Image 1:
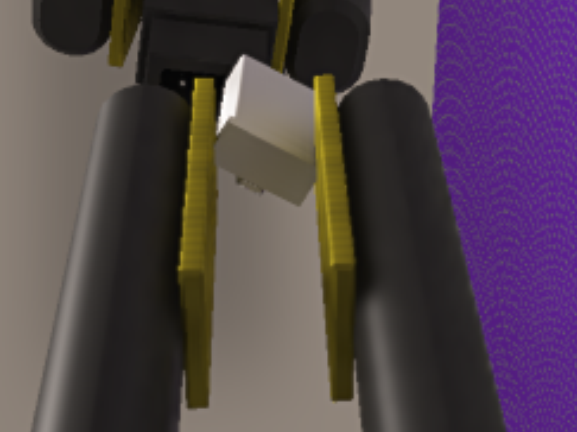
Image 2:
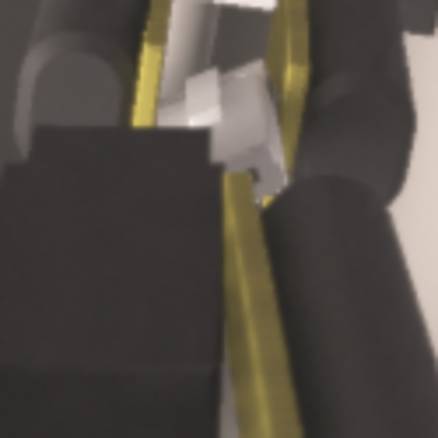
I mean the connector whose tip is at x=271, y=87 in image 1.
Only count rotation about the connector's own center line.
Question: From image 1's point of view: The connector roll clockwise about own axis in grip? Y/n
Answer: yes
